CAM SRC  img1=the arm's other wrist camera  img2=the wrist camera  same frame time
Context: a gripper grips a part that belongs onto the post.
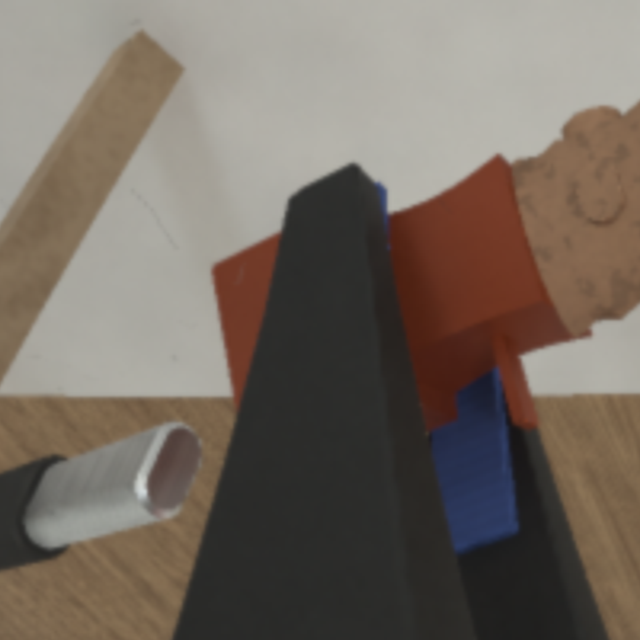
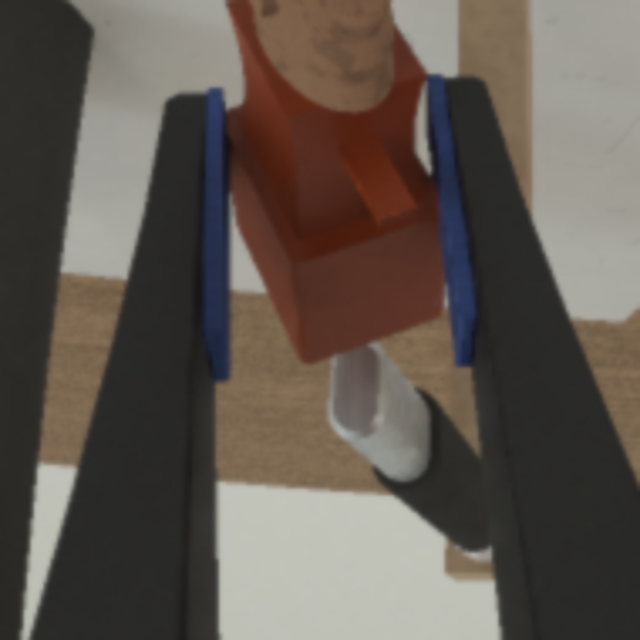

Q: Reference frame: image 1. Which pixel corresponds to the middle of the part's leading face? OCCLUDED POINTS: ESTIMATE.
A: (268, 371)
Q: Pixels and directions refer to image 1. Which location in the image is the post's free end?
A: (174, 468)
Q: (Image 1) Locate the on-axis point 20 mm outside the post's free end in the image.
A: (291, 431)
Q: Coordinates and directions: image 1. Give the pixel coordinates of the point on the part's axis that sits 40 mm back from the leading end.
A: (618, 213)
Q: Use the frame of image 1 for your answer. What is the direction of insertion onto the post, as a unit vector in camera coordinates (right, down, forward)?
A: [-0.70, 0.30, 0.65]
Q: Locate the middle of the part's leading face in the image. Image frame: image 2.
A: (336, 266)
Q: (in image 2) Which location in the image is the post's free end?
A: (356, 386)
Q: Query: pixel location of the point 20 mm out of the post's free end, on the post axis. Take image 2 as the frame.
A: (307, 334)
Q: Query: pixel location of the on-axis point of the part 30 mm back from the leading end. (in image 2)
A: (324, 56)
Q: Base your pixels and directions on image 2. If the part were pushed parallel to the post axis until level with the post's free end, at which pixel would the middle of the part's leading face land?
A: (360, 299)
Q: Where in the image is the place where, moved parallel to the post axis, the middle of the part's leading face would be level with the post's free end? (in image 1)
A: (207, 394)
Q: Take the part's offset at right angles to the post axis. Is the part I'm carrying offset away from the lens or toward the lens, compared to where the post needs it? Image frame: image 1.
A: It's offset away from the lens.
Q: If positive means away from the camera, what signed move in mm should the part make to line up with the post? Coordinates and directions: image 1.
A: -7.7 mm
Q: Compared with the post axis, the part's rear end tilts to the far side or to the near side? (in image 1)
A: Far side
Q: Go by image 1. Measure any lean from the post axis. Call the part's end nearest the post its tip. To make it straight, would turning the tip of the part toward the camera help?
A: No
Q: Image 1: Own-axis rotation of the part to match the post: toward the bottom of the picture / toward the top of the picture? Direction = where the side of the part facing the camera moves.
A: Up
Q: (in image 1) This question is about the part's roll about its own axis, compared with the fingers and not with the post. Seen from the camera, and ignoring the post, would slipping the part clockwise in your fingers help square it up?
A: Yes
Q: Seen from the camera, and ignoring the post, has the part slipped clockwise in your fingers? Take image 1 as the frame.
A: No
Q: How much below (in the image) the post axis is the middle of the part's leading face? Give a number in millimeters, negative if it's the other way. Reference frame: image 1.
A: -6.3
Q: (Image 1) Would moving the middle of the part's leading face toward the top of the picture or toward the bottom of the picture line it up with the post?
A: Down
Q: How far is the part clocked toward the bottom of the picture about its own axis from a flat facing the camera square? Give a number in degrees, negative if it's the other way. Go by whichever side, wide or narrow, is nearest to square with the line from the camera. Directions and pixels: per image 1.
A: -27
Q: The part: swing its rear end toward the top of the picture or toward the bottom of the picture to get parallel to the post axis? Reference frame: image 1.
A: Down
